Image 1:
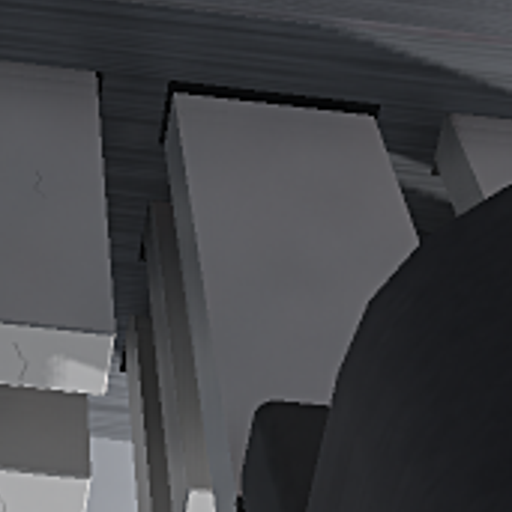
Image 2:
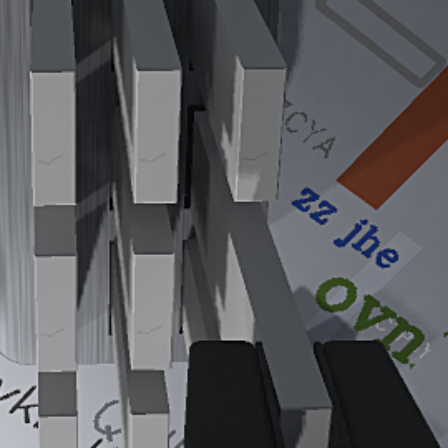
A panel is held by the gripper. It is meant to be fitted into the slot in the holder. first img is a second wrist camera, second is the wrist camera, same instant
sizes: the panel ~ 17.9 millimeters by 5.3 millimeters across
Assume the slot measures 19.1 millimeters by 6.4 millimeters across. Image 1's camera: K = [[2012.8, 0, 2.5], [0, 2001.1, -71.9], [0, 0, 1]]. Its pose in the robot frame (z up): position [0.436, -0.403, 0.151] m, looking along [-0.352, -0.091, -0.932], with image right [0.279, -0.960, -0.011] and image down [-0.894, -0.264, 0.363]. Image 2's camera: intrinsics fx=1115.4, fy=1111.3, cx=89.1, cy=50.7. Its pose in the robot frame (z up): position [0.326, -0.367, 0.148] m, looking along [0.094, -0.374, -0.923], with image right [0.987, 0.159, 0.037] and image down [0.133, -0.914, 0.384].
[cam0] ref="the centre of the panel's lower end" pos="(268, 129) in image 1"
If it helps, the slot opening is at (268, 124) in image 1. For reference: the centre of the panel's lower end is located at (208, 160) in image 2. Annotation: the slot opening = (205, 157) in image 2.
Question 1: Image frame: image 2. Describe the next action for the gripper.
It's lined up and straight, so push it straight in.
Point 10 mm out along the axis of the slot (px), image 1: (282, 177)
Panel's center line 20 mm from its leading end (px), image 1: (296, 243)
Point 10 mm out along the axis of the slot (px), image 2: (214, 188)
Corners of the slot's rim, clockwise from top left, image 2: (187, 104), (228, 104), (222, 208), (184, 209)
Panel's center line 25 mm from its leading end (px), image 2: (233, 245)
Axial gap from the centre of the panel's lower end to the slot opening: 2 mm
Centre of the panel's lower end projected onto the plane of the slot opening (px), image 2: (207, 156)
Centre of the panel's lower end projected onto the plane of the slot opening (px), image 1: (266, 122)

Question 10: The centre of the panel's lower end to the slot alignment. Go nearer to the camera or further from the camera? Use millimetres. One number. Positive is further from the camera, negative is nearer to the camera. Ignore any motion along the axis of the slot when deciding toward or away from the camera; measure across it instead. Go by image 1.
0

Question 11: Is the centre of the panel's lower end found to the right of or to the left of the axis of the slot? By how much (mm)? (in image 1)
0 mm

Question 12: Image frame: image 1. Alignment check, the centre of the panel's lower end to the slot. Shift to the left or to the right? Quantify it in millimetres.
0 mm
